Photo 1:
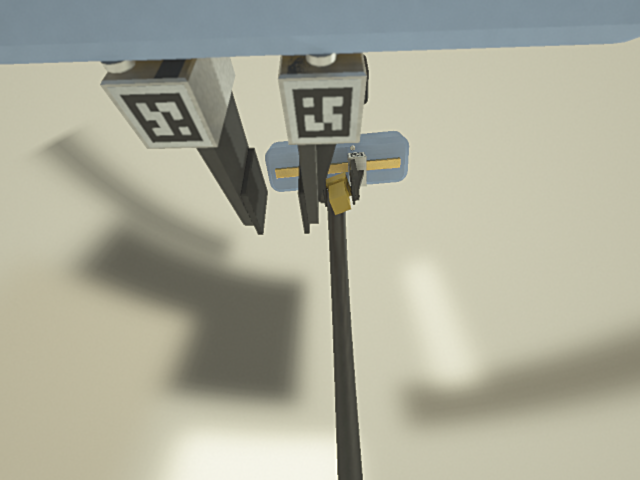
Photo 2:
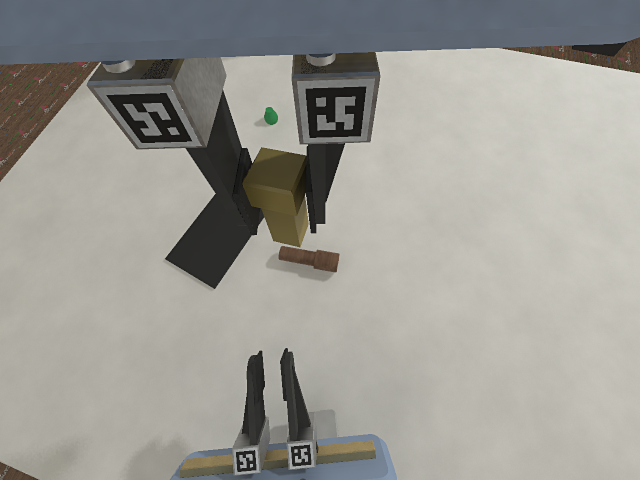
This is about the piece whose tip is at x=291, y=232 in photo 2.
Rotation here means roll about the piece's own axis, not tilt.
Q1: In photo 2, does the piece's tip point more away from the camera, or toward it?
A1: away
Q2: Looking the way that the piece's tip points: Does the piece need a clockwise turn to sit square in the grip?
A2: no
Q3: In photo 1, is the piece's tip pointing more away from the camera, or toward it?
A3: toward
